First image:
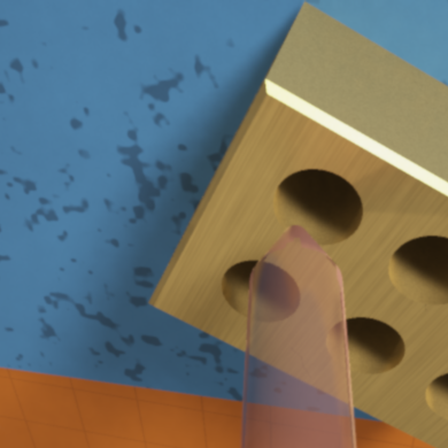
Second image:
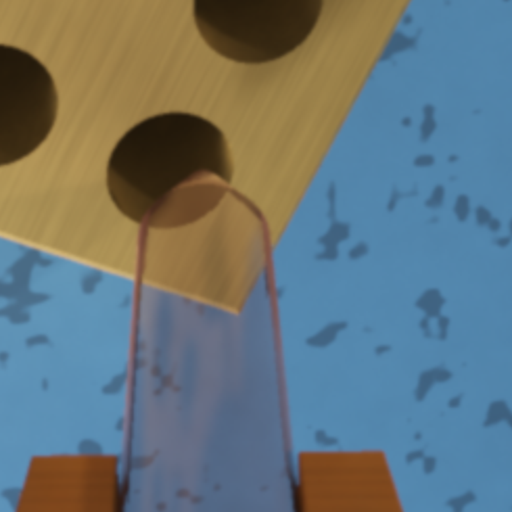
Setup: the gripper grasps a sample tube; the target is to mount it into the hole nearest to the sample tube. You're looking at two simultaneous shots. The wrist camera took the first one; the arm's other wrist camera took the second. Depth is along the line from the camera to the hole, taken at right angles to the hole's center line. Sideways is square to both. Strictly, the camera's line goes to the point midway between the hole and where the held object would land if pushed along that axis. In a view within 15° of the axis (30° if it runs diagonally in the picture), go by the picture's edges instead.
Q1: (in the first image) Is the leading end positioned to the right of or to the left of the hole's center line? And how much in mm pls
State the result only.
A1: Left, 3.3 mm
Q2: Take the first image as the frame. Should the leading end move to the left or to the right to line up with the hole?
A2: Right
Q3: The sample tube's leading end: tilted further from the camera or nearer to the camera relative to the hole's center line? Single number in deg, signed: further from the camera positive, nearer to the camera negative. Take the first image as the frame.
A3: 3
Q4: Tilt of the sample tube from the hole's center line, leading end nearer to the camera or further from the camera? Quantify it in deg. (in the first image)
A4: Further, 3°
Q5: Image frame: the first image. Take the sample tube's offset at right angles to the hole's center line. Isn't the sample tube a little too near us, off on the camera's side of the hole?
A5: No
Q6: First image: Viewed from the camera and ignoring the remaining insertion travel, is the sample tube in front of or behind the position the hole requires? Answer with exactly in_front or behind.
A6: behind
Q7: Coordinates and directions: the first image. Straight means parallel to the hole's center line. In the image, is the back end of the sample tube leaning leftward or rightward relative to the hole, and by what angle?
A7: Rightward, 11°
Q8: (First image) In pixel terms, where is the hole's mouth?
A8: (317, 208)
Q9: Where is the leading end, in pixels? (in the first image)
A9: (295, 233)
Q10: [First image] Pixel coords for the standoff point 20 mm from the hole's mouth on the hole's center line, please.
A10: (302, 258)
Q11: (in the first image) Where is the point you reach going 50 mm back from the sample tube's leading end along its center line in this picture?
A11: (297, 391)
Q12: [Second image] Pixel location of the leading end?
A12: (203, 184)
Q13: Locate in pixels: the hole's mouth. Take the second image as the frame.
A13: (170, 171)
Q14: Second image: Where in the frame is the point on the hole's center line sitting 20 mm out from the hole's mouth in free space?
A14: (194, 230)
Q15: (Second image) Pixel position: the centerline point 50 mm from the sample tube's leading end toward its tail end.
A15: (206, 370)
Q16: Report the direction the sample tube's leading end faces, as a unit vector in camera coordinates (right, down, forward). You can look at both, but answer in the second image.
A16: [0.00, -0.33, 0.94]
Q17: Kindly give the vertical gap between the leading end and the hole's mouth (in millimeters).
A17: 8.8 mm
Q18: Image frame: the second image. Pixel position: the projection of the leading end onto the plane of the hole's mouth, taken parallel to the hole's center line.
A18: (192, 159)
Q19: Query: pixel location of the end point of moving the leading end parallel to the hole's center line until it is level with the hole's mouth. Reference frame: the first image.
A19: (302, 212)
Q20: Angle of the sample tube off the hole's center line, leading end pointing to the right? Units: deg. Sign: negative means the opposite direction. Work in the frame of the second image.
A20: 11
